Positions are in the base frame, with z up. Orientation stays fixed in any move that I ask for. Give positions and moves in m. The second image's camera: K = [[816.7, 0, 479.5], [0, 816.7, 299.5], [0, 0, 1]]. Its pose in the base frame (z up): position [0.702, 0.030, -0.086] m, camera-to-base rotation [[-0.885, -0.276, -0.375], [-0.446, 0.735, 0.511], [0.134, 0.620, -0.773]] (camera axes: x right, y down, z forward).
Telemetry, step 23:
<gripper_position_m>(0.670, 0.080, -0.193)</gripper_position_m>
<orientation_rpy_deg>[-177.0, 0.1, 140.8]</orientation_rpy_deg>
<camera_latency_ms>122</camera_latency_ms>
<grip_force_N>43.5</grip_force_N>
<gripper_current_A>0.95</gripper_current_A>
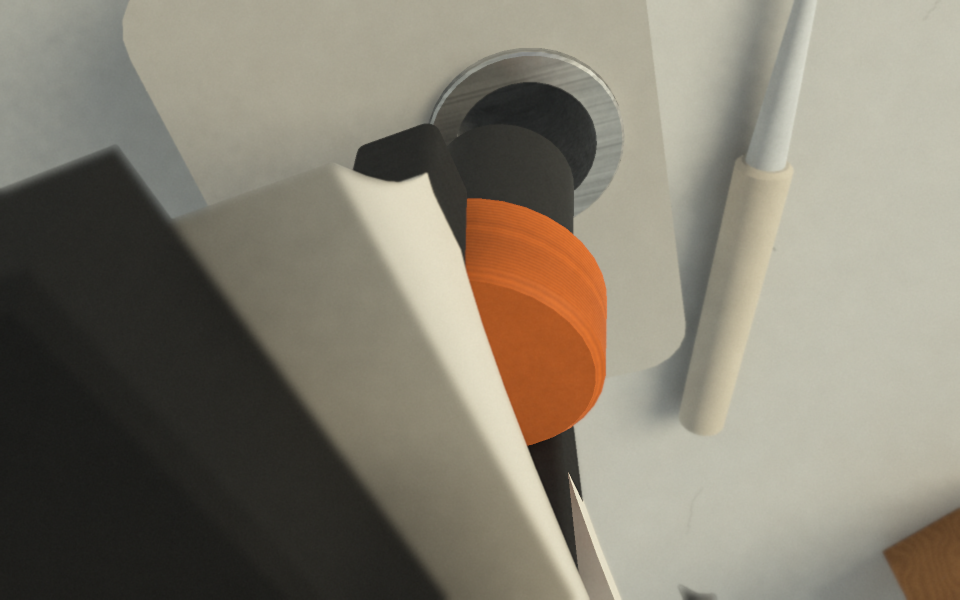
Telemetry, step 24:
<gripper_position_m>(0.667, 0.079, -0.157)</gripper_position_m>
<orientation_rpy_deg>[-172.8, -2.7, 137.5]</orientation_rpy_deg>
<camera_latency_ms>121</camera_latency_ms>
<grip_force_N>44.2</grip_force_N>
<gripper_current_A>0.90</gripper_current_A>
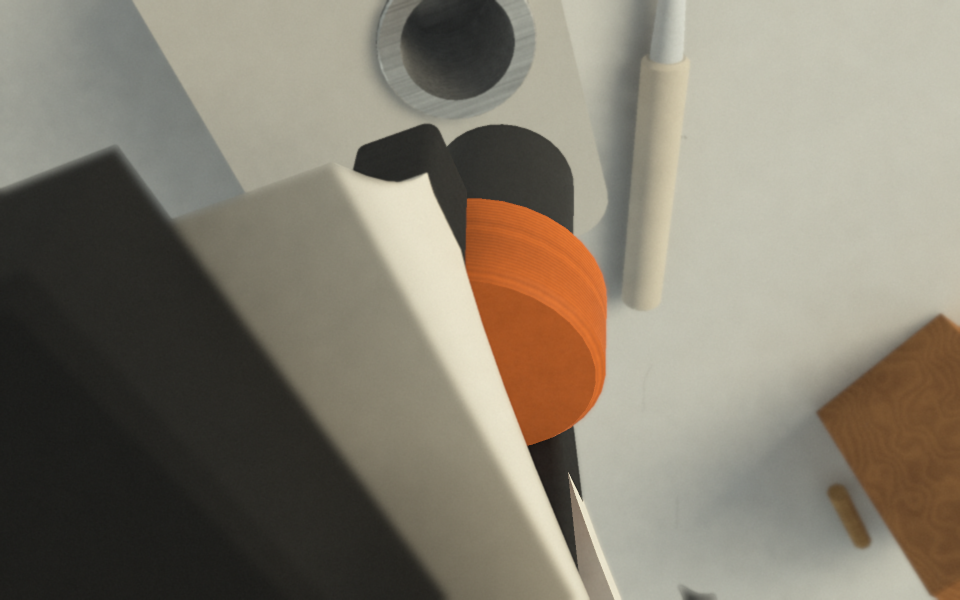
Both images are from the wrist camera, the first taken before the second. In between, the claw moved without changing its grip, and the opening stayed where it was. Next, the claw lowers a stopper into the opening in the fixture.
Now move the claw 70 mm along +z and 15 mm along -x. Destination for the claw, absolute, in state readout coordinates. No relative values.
(0.652, 0.079, -0.087)
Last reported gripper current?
0.90 A
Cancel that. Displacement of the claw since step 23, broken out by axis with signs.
(-0.003, -0.001, 0.036)
